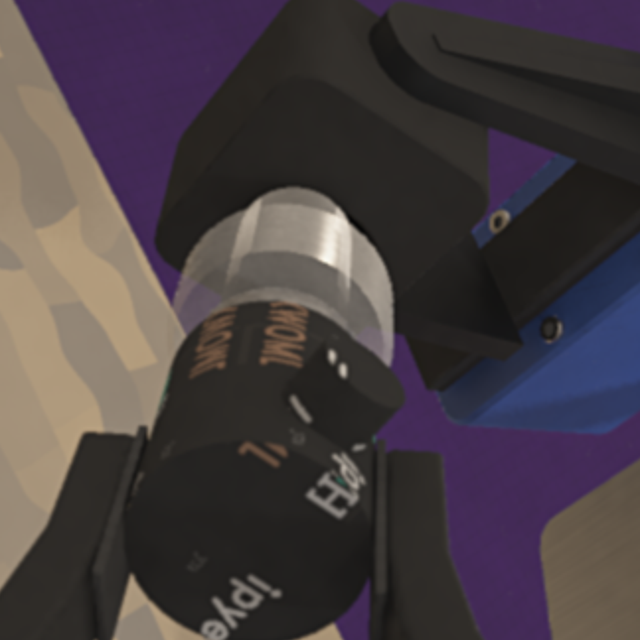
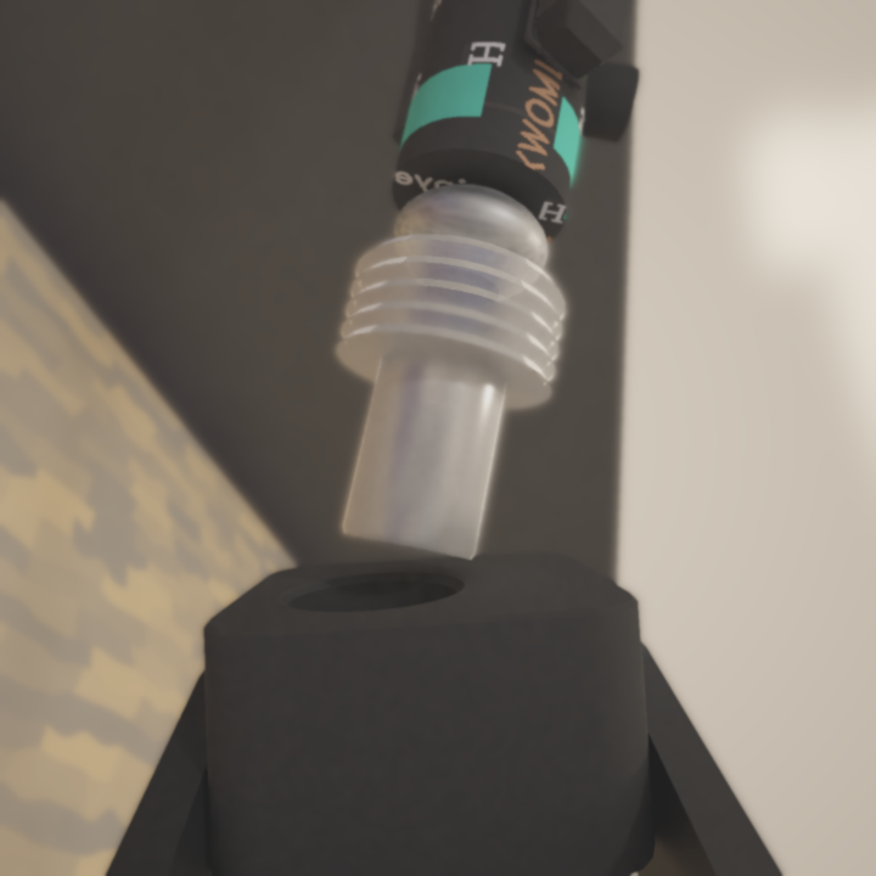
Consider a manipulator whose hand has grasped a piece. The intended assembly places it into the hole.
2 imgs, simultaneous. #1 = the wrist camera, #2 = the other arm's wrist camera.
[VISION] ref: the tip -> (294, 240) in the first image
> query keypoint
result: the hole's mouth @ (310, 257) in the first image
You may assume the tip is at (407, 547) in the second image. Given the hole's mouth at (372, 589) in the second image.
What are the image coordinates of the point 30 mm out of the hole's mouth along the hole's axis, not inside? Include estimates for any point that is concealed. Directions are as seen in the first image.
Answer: (291, 407)
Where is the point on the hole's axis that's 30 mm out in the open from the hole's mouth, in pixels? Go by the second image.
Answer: (359, 315)
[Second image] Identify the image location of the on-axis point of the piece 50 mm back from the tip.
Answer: (484, 172)
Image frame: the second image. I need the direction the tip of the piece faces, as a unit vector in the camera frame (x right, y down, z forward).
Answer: [-0.20, 0.96, -0.20]
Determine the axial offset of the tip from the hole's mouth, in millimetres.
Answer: 3.6 mm
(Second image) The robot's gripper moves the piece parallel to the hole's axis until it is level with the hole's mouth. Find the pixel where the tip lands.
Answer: (409, 578)
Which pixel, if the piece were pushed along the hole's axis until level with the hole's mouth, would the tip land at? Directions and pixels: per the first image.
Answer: (296, 223)
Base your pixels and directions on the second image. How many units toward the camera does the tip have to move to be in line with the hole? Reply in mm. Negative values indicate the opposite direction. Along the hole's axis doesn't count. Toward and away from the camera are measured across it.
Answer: +4.9
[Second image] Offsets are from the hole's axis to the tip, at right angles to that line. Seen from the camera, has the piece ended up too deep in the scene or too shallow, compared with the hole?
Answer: Too deep
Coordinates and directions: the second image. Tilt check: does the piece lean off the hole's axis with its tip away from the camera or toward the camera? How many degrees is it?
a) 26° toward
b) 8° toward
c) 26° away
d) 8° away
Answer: b
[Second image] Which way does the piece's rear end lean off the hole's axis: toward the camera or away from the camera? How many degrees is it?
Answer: away, 8°
